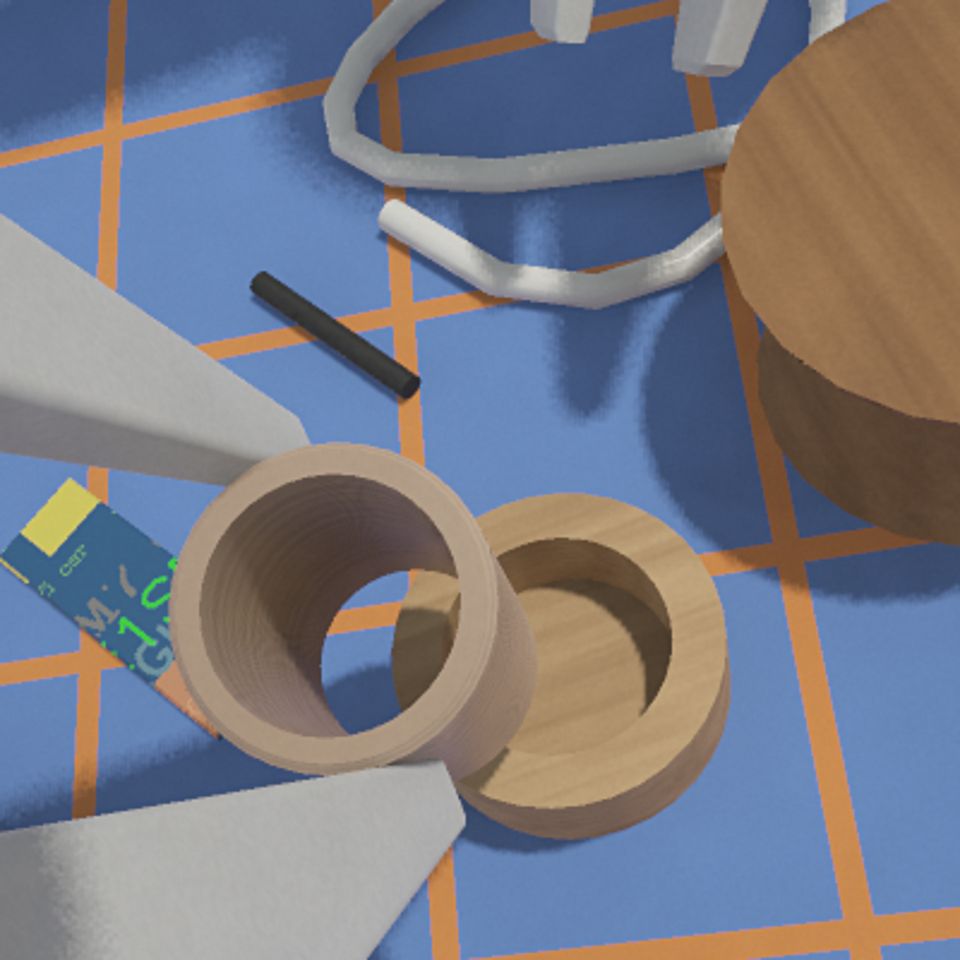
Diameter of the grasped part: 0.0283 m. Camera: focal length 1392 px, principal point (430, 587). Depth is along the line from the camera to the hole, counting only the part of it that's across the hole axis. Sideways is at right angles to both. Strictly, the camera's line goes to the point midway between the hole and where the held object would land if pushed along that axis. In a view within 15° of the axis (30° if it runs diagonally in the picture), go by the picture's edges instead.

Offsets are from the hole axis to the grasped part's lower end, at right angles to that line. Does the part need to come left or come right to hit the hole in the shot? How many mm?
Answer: Right, 15.8 mm

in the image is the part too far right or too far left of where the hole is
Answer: too far left

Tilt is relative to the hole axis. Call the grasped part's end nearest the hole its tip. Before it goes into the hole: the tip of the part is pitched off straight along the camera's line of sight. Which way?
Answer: Away from the lens

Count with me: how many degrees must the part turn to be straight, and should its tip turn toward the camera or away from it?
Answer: 15 degrees, toward the camera.
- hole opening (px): (554, 643)
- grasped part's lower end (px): (415, 664)
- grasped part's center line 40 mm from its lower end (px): (343, 614)
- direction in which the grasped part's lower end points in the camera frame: [0.15, 0.16, 0.98]
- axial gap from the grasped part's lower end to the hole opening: 11.1 mm
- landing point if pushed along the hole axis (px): (436, 696)
